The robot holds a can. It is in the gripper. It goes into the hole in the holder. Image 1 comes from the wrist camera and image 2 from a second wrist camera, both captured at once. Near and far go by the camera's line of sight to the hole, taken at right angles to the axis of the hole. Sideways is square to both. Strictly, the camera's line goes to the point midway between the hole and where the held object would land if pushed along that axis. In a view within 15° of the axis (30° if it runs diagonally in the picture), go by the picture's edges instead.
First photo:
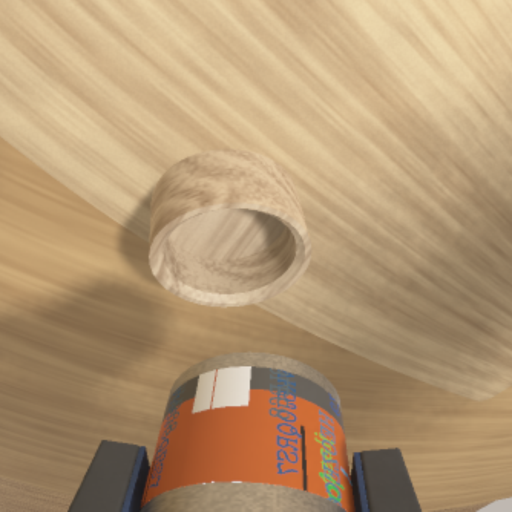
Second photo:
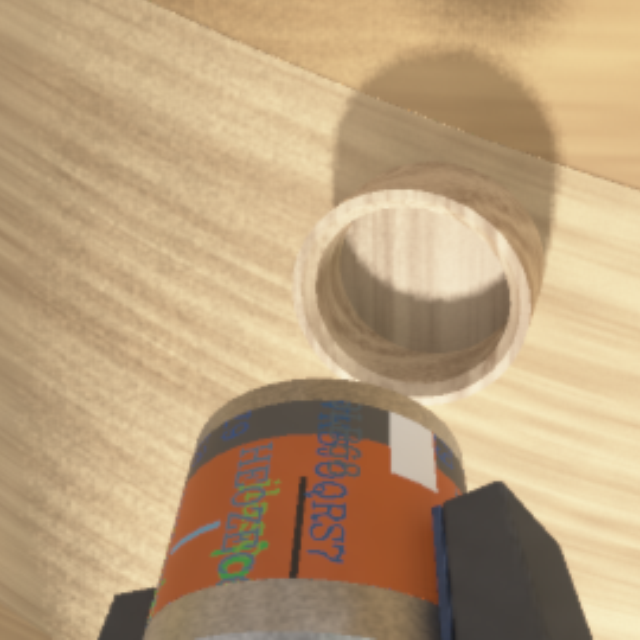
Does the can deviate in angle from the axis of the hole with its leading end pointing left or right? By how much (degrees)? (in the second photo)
left, 20.0°

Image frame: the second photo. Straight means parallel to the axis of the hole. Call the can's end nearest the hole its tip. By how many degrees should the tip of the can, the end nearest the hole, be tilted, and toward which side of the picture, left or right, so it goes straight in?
20.0° to the right

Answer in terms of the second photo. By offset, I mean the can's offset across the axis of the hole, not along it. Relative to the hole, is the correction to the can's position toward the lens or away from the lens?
Toward the lens

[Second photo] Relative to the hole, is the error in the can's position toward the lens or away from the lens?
Away from the lens

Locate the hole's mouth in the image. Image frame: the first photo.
(231, 260)

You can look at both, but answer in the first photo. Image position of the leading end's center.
(254, 405)

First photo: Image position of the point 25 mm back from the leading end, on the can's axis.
(249, 499)

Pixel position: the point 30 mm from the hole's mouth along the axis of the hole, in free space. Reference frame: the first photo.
(242, 354)

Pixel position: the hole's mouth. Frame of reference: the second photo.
(407, 302)

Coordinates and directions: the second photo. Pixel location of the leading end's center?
(329, 462)

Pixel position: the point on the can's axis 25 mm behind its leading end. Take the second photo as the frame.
(319, 609)

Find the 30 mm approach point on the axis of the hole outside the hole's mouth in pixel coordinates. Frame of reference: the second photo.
(353, 375)

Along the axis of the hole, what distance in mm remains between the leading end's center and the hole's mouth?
46.5 mm

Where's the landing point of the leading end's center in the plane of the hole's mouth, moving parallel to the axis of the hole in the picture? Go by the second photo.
(418, 329)

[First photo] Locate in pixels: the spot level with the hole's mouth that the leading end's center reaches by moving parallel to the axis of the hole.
(233, 246)

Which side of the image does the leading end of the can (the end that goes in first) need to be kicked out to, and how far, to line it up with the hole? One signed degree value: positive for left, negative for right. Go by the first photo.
7.7°

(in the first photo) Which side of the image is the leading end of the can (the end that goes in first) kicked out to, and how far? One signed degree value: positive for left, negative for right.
-7.7°
